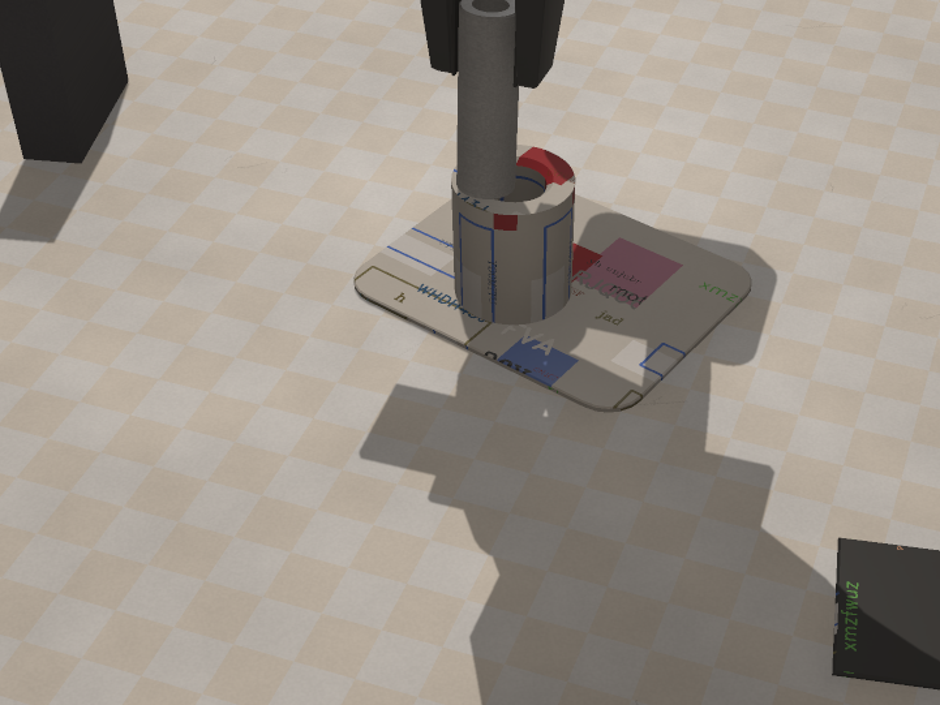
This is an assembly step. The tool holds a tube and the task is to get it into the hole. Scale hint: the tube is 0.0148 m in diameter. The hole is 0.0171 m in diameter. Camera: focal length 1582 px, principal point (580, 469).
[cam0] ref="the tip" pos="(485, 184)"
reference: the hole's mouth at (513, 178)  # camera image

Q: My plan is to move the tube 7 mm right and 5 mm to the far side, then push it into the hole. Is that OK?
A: No. Swing the tube's upper end 5° to the near side, pivoting on its tip. Then make that move, and slide it straight in.
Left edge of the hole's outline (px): (479, 178)
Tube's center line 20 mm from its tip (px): (487, 111)
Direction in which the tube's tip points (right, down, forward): [-0.06, 0.77, 0.63]
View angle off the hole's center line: 56°
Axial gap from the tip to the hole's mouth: 2 mm
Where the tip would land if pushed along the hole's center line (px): (485, 190)
